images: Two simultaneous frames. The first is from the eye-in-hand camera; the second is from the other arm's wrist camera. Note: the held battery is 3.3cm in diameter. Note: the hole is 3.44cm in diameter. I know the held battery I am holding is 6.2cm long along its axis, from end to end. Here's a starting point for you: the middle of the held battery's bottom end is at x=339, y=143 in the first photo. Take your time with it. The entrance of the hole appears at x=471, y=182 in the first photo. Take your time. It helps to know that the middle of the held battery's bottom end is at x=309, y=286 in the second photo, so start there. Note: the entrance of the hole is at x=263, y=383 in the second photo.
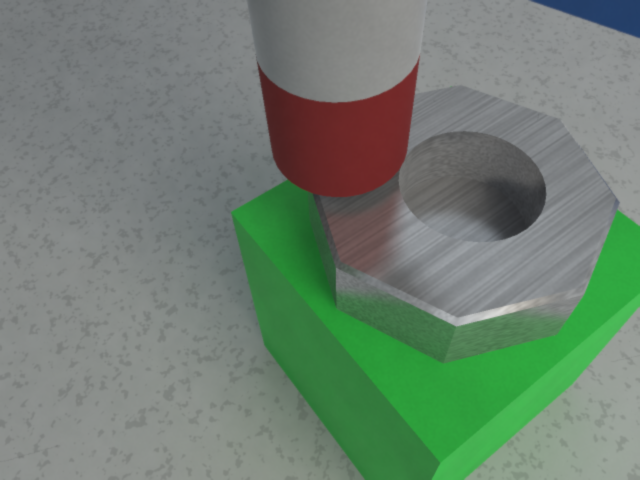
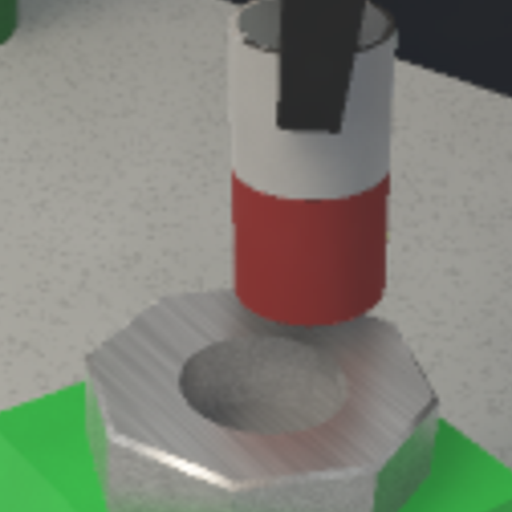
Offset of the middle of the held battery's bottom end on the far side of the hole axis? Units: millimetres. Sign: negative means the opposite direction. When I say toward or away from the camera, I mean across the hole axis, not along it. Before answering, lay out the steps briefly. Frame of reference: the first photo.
The first photo: tip at x=339, y=143, hole at x=471, y=182
The second photo: tip at x=309, y=286, hole at x=263, y=383
Let g be the gap along the axis, d the offset away from the first photo's camera, and s the offset to the right in the first photo
s ≈ -32.5 mm
In the first photo it looks 1.8 mm out along the axis: 0.67 g + 0.73 d + 0.12 s = 1.8
In the second photo it looks 8.6 mm across the axis (right is positive): 0.99 d - 0.14 s = 8.6
Solving: g = 4.1 mm, d = 4.1 mm
So: 4.1

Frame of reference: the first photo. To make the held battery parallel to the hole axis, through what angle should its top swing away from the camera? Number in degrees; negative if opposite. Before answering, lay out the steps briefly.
Tip at x=339, y=143
30 mm back along its center line: x=337, y=43
If it were straight, that would be at x=338, y=37
The difference has a component of 5.6 px towards the camera
At about 3.18 px/mm, that's 5.6 / 3.18 = 1.8 mm
Its top leans asin(1.8 / 30) = 3° that way, so its tip points away from the camera
So: 3
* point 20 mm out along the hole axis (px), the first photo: x=488, y=120
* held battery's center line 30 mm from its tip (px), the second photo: x=310, y=162
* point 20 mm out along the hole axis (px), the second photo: x=268, y=300
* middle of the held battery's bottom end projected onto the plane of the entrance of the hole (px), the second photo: x=308, y=302
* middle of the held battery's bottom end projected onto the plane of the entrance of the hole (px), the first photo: x=339, y=154

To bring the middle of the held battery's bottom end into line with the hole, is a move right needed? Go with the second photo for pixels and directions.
no

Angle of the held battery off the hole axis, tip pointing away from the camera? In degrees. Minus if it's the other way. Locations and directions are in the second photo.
0
